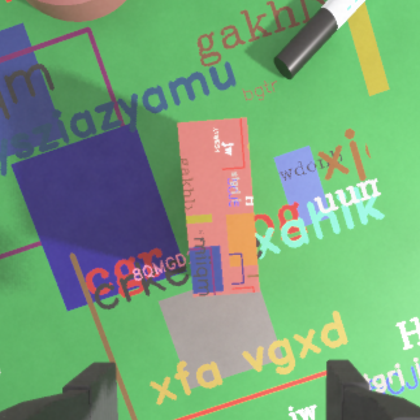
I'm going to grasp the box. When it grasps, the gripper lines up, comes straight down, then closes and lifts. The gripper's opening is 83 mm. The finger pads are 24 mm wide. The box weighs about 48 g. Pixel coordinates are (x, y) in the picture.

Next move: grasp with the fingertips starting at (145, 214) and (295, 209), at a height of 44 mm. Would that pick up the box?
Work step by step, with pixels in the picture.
Way in: clear.
The fingers overlap it by 26 mm from their tips.
Width at the pads: 33 mm
Once gripped, the pads press on it head-on.
Weight: about 48 g
Center of mass: (223, 214), 1 mm horizontally from the middle of where it's gripped
The pads can hold that.
Answer: Yes.
